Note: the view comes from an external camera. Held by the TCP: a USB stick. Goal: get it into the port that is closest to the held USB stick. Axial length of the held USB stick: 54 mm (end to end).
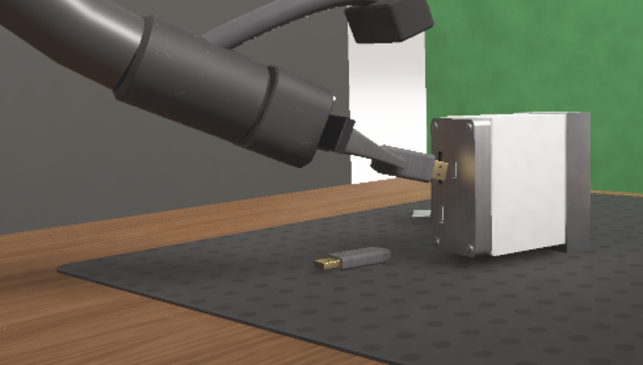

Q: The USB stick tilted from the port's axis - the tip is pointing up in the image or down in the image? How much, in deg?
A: down, 14 degrees
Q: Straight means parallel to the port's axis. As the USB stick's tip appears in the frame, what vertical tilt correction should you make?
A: Tip tilted up
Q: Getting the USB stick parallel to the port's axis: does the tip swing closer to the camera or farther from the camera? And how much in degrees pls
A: farther, 4 degrees
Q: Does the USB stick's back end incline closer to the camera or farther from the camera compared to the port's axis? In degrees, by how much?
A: farther, 4 degrees
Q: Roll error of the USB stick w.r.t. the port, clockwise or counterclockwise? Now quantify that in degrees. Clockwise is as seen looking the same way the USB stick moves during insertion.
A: Hard to tell from this view: probably between 26 degrees clockwise and 2 degrees counterclockwise. I'd look again from closer, or from another side.
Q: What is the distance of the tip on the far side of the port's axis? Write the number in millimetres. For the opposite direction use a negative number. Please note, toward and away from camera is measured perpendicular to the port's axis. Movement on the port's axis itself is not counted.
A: 0.1
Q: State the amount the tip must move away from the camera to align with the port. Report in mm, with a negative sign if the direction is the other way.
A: -0.1
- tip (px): [444, 171]
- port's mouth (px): [454, 169]
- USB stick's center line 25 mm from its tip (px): [413, 165]
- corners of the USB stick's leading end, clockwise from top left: [444, 162], [448, 163], [444, 181], [441, 180]
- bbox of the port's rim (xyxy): [451, 159, 456, 178]
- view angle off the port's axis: 52 degrees
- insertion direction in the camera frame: [0.80, -0.07, 0.59]
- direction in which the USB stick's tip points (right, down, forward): [0.84, 0.17, 0.52]
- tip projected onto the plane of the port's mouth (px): [454, 170]
